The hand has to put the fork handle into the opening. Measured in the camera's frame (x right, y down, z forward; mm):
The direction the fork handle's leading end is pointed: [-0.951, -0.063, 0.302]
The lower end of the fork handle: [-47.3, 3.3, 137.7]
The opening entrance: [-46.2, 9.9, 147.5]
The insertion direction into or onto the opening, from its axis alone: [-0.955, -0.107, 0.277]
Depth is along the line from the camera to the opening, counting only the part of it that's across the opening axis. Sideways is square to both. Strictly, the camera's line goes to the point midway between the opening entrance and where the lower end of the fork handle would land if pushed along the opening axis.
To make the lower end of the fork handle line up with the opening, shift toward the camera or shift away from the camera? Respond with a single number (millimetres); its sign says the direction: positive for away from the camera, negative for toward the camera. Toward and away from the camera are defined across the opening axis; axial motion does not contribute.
10.5

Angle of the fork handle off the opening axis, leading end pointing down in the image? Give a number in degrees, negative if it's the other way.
2

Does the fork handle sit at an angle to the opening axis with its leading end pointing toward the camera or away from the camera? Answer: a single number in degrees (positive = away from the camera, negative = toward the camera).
2

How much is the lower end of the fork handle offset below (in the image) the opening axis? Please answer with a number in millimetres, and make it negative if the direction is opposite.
-5.5
